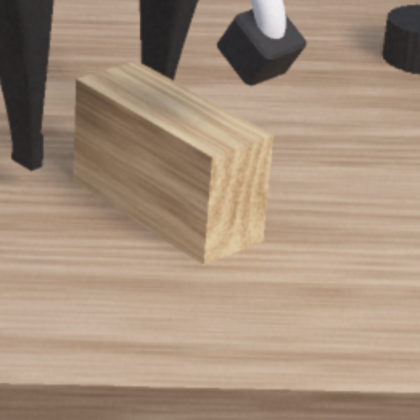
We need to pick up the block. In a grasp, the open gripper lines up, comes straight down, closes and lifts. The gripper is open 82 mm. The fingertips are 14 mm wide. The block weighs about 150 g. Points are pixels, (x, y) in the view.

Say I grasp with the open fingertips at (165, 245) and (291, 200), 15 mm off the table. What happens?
It's held firmly, and lifts cleanly.
